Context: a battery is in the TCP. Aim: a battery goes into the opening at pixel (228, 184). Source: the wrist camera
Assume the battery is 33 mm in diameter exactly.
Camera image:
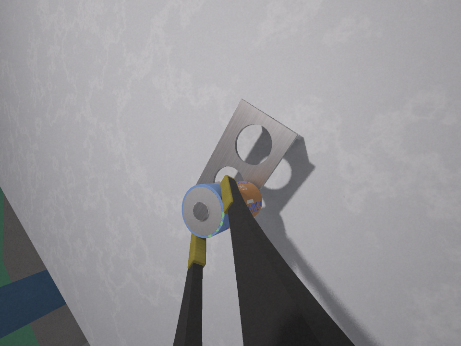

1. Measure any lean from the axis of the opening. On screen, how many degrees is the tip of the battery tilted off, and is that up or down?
4°, down
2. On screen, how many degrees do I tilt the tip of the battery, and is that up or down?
4°, up
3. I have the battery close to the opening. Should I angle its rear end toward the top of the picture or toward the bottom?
Bottom
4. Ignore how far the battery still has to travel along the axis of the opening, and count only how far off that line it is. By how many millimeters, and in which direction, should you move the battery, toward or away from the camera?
13.9 mm away from the camera
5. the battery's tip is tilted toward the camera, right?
no
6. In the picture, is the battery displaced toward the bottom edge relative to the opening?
Yes
